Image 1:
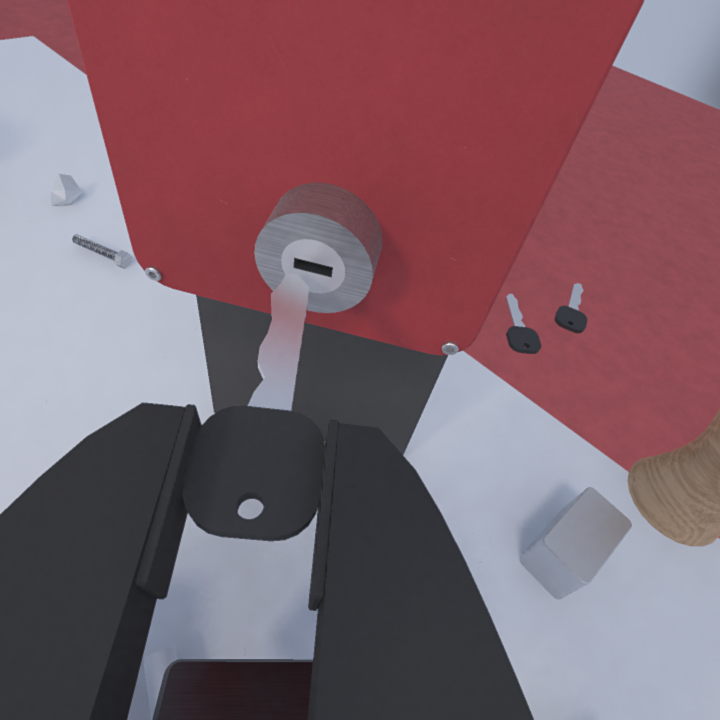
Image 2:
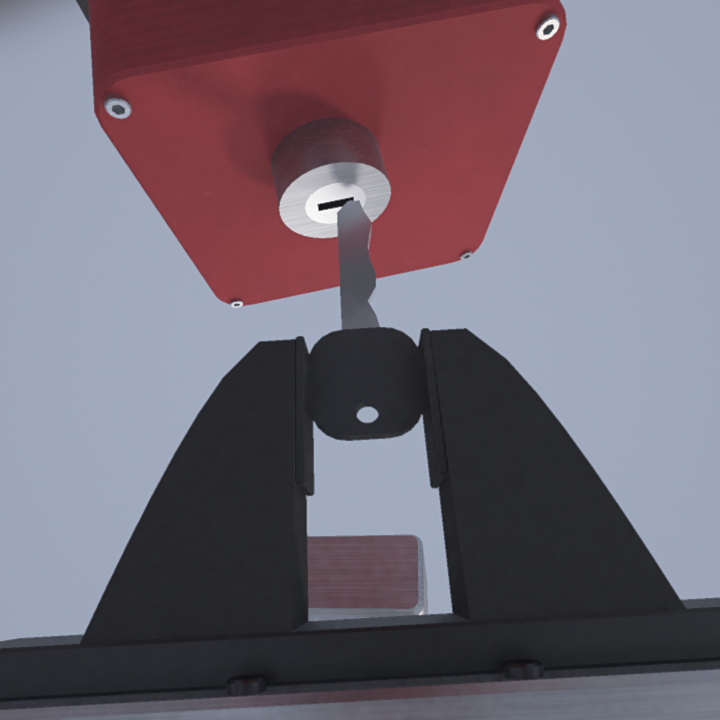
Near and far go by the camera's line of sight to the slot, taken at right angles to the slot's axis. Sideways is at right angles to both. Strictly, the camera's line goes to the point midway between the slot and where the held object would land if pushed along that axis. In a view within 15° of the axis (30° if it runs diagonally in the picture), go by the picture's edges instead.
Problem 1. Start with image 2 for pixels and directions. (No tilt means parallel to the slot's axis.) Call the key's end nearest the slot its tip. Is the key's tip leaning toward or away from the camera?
It's leaning away from the camera.

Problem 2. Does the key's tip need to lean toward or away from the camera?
It needs to lean toward the camera.

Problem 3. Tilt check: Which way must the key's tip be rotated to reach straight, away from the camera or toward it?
The tip must be rotated 7° toward the camera.

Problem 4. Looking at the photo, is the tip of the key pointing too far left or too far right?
It's pointing too far right.

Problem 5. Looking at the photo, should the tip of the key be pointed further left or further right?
It should be pointed further left.

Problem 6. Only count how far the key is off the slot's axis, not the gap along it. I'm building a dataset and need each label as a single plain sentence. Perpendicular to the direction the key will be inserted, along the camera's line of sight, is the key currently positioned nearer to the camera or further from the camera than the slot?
It is positioned nearer to the camera.

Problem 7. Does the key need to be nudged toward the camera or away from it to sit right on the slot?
Away from it

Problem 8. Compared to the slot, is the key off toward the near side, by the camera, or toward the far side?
Toward the near side, 1.5 mm.

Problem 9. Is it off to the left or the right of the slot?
right
